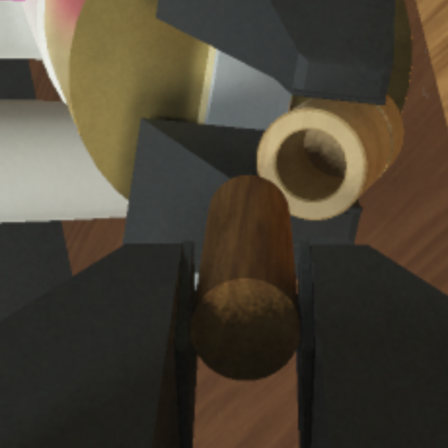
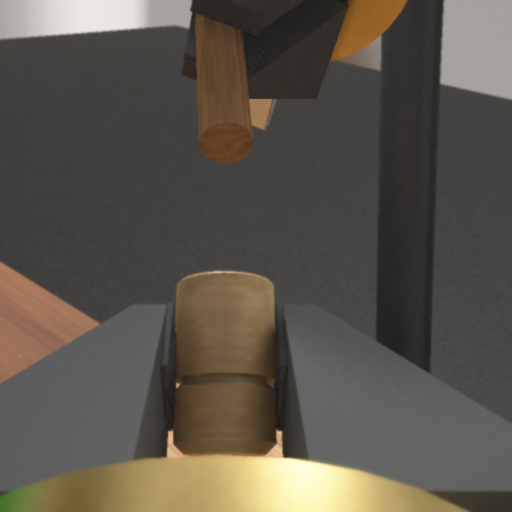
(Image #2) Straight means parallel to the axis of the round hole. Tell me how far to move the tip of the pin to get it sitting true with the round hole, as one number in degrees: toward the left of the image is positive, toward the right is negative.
3°

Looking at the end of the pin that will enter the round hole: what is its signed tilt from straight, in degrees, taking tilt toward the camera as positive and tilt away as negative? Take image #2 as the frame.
18°

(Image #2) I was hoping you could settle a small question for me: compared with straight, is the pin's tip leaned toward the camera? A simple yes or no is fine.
Yes
